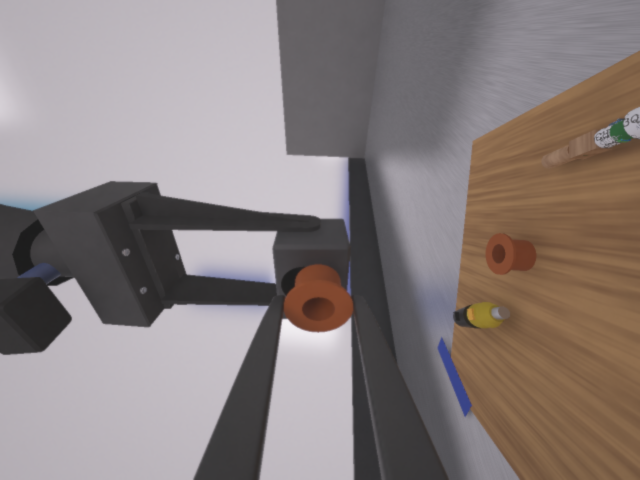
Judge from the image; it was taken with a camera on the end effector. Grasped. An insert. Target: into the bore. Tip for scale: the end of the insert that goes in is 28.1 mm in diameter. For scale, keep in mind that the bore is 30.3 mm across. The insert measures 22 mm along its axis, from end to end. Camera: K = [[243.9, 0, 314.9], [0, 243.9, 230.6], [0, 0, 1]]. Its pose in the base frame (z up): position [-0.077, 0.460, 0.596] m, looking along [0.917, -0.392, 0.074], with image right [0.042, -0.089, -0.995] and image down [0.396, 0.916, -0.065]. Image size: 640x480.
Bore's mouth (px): x=304, y=285
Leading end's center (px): x=317, y=282
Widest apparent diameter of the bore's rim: 47 px
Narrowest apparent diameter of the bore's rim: 36 px
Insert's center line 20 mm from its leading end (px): x=318, y=306
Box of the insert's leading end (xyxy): [295, 264, 340, 299]
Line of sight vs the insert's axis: 41 deg
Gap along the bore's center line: 3 mm
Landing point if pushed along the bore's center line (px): x=317, y=279
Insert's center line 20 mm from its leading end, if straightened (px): x=318, y=306
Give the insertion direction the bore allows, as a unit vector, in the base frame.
[0.61, -0.79, 0.10]
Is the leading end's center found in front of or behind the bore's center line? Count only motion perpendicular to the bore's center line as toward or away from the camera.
In front
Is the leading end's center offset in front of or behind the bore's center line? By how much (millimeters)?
In front, 5 mm
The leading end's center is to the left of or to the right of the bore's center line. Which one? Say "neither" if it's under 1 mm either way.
Right
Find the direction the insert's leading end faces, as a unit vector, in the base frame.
[0.61, -0.79, 0.10]
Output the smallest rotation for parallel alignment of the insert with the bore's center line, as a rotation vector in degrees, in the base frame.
[0, 0, 0]
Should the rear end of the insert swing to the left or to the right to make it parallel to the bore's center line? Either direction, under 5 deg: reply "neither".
neither
